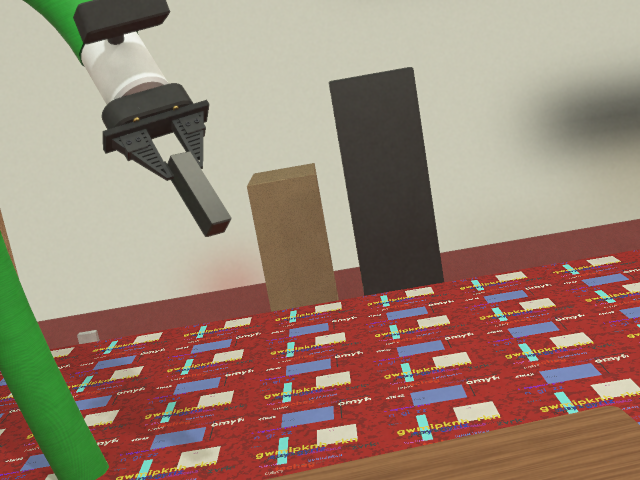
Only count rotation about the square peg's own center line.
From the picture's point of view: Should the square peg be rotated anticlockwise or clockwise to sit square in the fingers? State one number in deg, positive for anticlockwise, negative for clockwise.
12.8
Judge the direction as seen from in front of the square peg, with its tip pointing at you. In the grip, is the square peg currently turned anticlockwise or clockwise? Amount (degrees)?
12.8° clockwise
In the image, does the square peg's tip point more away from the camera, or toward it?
Toward
